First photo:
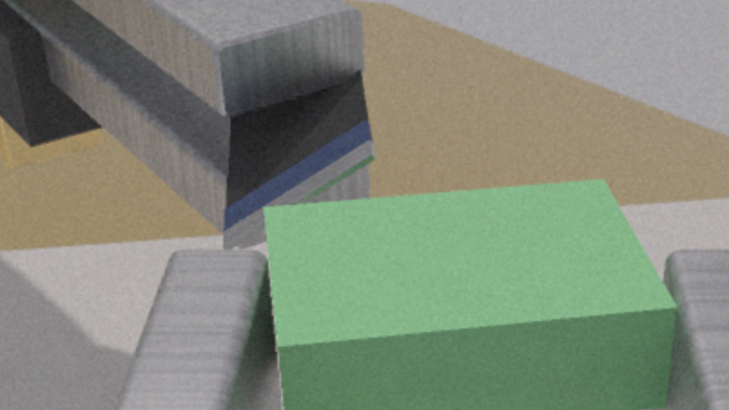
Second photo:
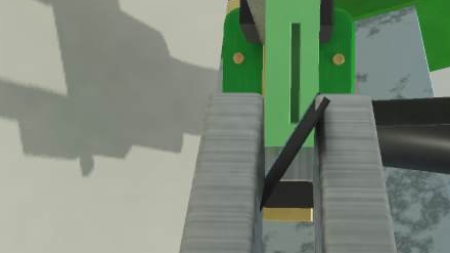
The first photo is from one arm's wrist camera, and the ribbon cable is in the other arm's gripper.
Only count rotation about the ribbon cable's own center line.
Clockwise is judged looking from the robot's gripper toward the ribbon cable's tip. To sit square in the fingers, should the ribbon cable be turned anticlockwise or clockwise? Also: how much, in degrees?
anticlockwise, 32 degrees
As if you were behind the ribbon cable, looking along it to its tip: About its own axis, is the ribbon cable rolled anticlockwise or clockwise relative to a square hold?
clockwise
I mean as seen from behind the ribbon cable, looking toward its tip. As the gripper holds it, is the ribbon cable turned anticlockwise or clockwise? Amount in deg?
clockwise, 32 degrees
